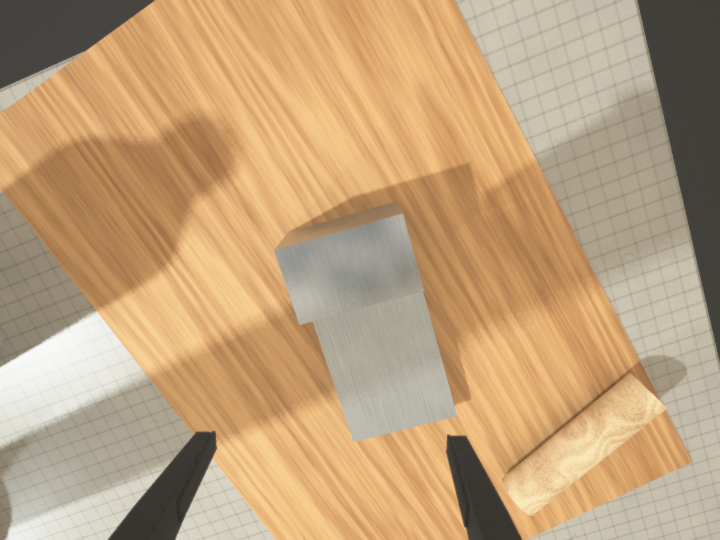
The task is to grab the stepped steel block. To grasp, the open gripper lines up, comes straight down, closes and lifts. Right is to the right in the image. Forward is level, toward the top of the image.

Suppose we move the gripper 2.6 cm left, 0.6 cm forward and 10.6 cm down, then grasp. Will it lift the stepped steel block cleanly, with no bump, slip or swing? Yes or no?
No

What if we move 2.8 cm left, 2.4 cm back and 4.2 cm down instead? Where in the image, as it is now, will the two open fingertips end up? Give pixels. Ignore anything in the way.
(179, 429) and (356, 432)

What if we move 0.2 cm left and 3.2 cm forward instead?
(202, 341) and (445, 344)
